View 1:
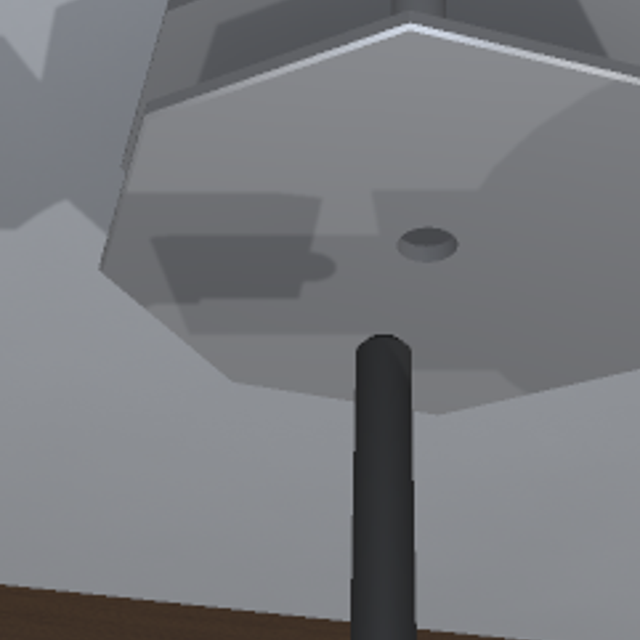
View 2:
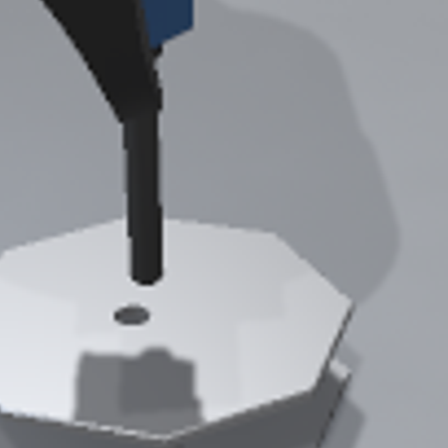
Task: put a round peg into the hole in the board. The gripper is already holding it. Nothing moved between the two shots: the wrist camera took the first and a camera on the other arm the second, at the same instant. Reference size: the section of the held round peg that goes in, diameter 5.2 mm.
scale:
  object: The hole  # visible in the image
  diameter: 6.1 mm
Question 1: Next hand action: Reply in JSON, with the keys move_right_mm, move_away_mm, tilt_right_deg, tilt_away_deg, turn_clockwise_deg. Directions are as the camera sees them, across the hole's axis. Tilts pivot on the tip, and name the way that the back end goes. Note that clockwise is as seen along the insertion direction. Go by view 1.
{"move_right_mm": 4.4, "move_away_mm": -2.8, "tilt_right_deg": 0, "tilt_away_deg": 0, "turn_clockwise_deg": 0}

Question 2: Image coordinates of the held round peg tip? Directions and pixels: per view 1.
(383, 343)

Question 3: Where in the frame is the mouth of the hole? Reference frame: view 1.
(427, 245)

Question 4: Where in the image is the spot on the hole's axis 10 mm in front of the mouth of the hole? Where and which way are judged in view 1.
(430, 337)

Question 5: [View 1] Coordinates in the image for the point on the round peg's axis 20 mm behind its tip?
(383, 568)

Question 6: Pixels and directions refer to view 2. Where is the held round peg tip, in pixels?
(147, 279)

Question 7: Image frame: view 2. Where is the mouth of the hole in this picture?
(132, 315)

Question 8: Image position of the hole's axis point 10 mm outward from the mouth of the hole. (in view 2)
(129, 260)

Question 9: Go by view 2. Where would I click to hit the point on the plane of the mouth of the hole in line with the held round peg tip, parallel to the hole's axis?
(149, 329)

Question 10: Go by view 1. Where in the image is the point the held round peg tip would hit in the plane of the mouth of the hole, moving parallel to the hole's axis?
(383, 261)
